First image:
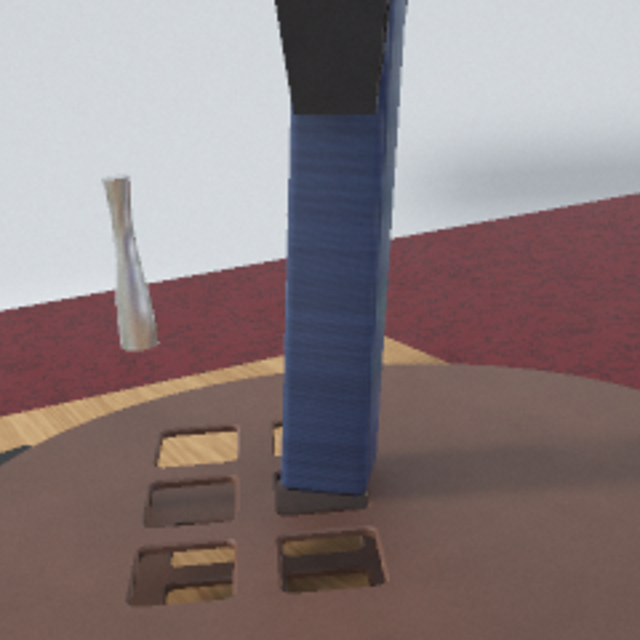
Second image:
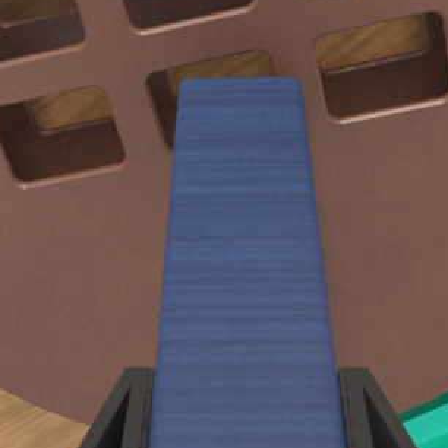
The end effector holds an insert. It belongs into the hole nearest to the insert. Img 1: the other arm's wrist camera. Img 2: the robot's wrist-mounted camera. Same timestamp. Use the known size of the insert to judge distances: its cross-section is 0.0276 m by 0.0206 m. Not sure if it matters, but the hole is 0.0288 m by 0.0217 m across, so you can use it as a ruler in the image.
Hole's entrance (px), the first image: (320, 488)
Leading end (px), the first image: (329, 473)
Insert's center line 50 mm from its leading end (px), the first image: (339, 272)
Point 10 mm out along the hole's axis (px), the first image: (317, 450)
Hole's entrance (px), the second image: (216, 104)
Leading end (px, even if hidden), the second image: (240, 113)
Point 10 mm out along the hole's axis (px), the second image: (215, 123)
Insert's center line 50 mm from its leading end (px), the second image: (242, 254)
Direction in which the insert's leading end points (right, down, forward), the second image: [0.03, -0.59, 0.81]
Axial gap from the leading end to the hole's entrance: 2 mm
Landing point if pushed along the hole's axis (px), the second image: (240, 110)
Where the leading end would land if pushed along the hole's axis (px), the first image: (330, 479)
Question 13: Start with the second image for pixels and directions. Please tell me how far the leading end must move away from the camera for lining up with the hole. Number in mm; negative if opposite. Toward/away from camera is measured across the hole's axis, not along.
-1
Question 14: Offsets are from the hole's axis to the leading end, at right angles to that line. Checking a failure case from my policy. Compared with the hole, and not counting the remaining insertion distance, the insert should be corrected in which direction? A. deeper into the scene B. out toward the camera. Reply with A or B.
B
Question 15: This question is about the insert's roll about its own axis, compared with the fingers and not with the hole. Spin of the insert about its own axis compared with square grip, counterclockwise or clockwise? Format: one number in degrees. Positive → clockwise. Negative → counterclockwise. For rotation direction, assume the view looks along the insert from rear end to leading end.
0
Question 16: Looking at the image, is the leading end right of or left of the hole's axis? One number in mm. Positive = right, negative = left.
6
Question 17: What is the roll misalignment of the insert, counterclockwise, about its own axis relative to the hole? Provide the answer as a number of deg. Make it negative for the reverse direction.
-12
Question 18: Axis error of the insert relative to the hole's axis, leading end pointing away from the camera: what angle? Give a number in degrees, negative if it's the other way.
-6
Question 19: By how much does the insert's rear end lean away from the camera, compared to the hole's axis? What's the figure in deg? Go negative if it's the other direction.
6
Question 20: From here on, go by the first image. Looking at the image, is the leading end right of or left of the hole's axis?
Right
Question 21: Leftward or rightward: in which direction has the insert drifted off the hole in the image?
Rightward
